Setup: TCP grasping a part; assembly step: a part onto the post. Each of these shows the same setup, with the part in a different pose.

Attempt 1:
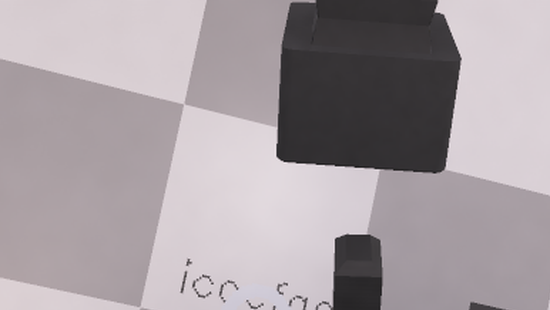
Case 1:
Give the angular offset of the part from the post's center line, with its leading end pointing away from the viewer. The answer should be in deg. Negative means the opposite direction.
-3
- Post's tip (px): (358, 247)
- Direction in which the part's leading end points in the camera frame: [-0.07, 0.85, 0.52]

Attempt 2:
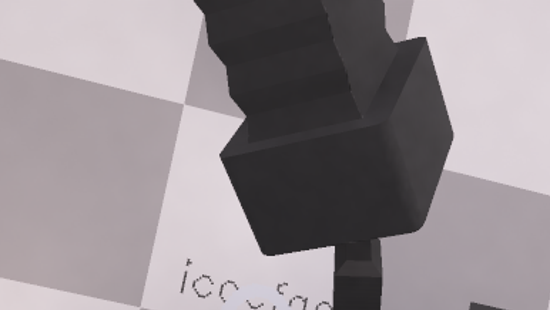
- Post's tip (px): (358, 247)
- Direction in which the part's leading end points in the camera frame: [0.33, 0.78, 0.53]

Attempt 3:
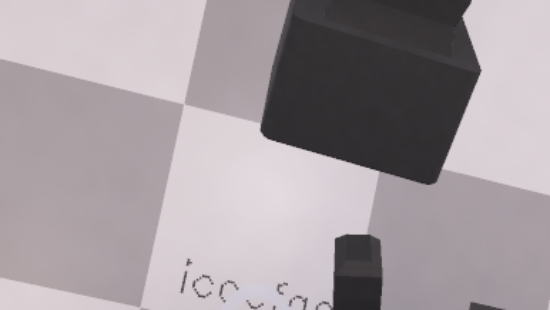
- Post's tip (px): (358, 247)
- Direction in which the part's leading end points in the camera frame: [-0.28, 0.79, 0.55]

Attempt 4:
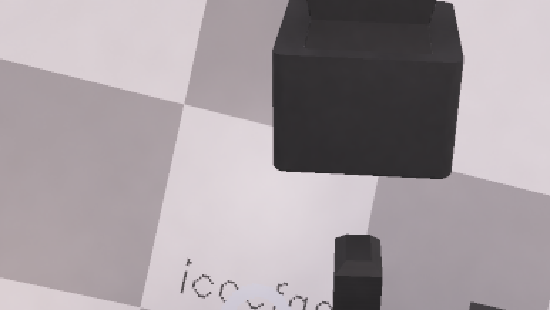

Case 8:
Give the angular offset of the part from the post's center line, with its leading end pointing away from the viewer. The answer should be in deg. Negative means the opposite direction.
0
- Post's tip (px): (358, 247)
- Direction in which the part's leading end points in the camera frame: [-0.02, 0.83, 0.56]

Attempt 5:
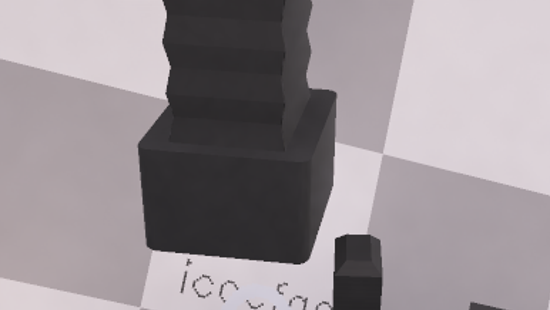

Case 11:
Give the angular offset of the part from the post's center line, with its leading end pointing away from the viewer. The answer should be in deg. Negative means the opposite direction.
0
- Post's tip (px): (358, 247)
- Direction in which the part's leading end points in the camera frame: [-0.02, 0.83, 0.56]

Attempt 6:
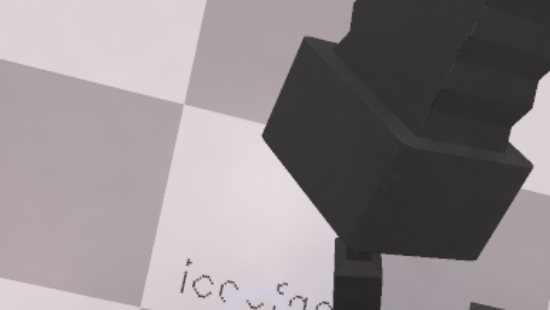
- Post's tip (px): (358, 247)
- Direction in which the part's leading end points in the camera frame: [-0.40, 0.75, 0.53]

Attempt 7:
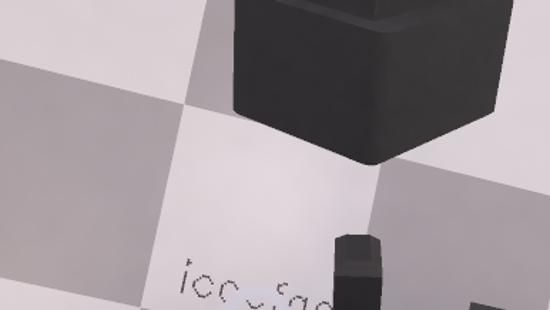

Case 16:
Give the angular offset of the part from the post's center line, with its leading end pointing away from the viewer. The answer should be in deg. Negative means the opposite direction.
0
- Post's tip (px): (358, 247)
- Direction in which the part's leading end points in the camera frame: [-0.07, 0.82, 0.56]

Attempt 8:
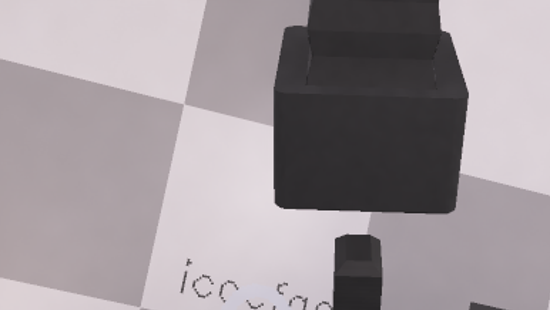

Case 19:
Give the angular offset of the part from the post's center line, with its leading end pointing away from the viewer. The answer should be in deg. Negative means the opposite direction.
0
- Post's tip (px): (358, 247)
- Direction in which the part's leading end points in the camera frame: [-0.02, 0.83, 0.56]
